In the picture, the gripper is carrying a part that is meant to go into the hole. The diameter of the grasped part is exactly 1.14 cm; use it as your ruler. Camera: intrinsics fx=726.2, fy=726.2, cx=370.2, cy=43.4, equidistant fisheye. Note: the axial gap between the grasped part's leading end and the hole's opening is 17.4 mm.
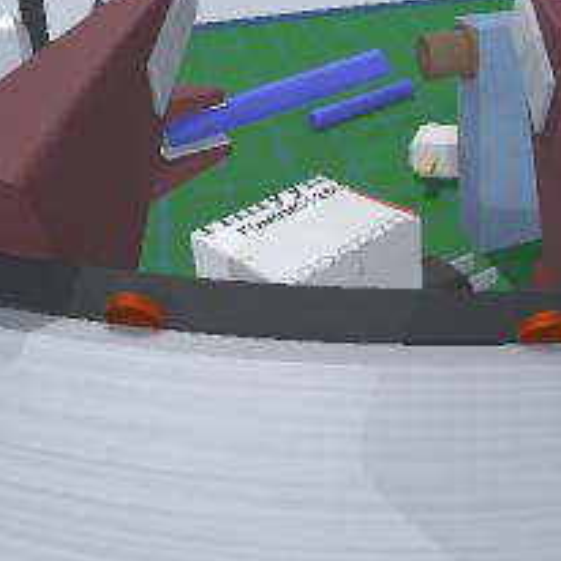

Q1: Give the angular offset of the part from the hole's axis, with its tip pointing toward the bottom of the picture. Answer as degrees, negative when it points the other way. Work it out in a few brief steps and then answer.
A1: Tip at (380, 62)
50 mm back along its center line: (259, 103)
If it were straight, that would be at (251, 79)
The difference has a component of 23.9 px toward the bottom of the picture
At about 2.72 px/mm, that's 23.9 / 2.72 = 8.8 mm
Its back end leans asin(8.8 / 50) = 10° that way, so its tip points toward the top of the picture
Answer: -10
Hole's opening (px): (423, 57)
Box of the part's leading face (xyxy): [373, 48, 387, 76]
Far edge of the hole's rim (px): (418, 58)
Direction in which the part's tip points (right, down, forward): [0.89, -0.29, 0.36]
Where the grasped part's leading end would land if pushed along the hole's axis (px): (423, 57)
